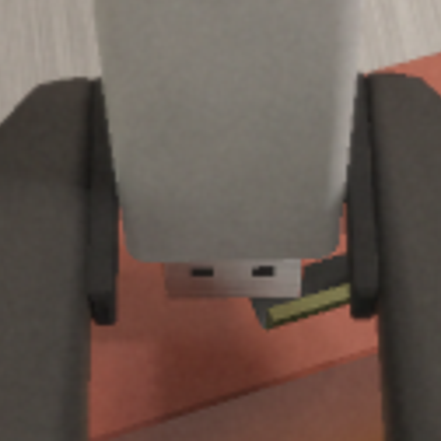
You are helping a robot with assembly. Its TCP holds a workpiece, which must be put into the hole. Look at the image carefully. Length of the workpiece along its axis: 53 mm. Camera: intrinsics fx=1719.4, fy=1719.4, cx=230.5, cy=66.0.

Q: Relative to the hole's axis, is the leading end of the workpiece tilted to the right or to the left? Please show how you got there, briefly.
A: Leading end at (233, 276)
30 mm back along its center line: (229, 104)
If it were straight, that would be at (262, 94)
The difference has a component of 29.8 px to the left
At about 13.39 px/mm, that's 29.8 / 13.39 = 2.2 mm
Its upper end leans asin(2.2 / 30) = 4° that way, so its leading end points to the right
Answer: right
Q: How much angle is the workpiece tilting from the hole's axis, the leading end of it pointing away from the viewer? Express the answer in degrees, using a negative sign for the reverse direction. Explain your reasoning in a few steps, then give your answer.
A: If it were straight, the workpiece would be seen about 27° from end-on
It's seen about 25° from end-on
Its upper end leans 27 - 25 = 2° toward the viewer, so its leading end points away from the viewer
Answer: +2
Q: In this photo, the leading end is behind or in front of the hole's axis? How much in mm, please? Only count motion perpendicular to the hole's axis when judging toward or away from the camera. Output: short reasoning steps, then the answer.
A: Leading end at (233, 276), hole at (315, 288)
Gap along the axis ≈ 8.2 mm
Pushed straight in, it lands at (226, 316)
Its miss has a component of 46.3 px toward the viewer
Scale that way ≈ 9.6 px/mm
Offset = 46.3 / 9.6 = 4.8 mm
Answer: 4.8 mm in front
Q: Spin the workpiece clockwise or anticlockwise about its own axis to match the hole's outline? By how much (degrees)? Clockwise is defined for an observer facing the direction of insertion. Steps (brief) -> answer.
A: Across its leading end, its midline runs from (165, 277) to (300, 274)
Matched to the hole, that would run from (169, 298) to (295, 254)
So it's rolled about 20° clockwise
Answer: 20° anticlockwise
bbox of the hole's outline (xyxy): [243, 246, 387, 331]
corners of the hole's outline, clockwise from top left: (243, 283), (366, 246), (387, 292), (262, 331)
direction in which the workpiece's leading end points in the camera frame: [0.01, 0.53, 0.85]
